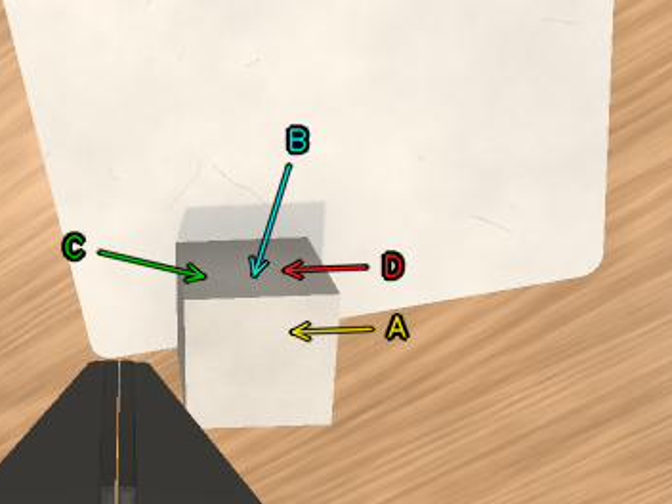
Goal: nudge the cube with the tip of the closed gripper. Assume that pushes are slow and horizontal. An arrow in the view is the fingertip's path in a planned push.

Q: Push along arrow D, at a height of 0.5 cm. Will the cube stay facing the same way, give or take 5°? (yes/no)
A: no
